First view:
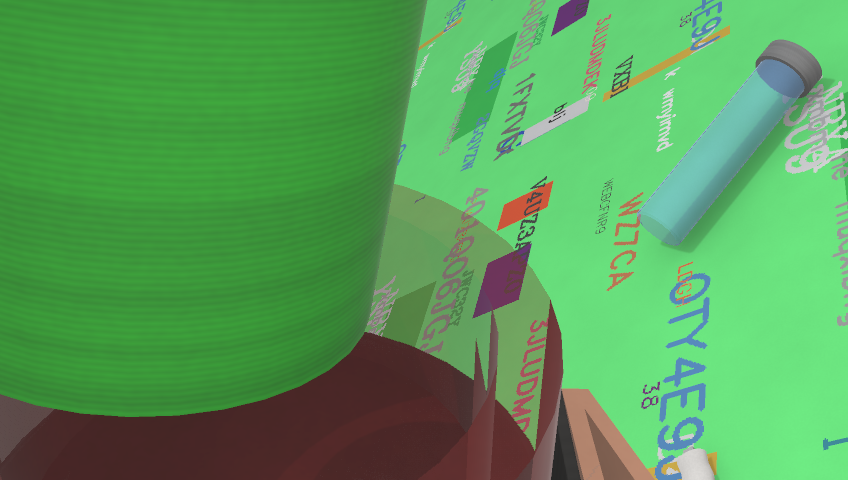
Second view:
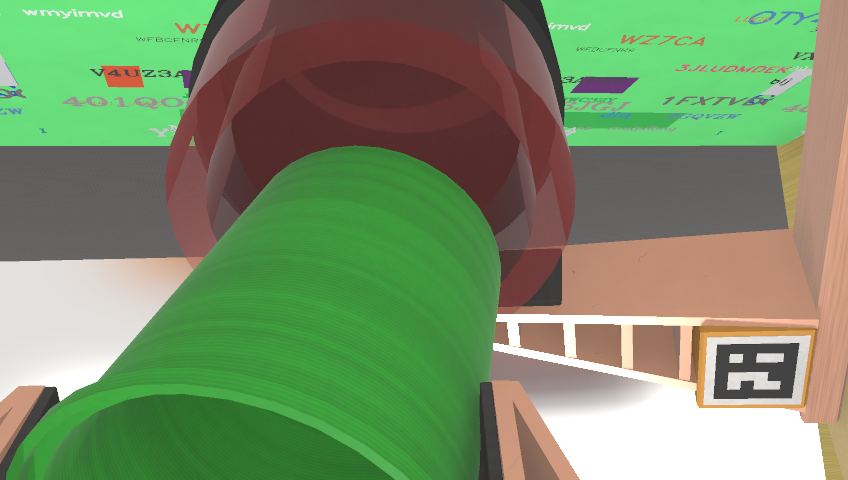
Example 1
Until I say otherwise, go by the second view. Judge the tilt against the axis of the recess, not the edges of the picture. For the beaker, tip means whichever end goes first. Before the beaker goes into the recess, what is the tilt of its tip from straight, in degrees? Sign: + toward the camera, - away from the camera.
-5°
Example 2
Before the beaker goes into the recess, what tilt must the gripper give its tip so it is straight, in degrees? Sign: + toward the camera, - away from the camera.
+5°
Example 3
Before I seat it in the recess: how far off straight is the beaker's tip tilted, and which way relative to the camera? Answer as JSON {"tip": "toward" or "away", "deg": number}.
{"tip": "away", "deg": 5}
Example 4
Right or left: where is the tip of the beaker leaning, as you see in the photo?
right
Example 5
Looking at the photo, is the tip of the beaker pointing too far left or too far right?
It's pointing too far right.
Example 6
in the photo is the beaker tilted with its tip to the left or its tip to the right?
right
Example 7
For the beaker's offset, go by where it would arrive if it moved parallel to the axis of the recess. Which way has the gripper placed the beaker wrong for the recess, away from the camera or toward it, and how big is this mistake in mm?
Away from the camera, 6.1 mm.
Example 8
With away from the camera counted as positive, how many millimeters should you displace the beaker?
-6.1 mm
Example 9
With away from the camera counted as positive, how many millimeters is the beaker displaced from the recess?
6.1 mm
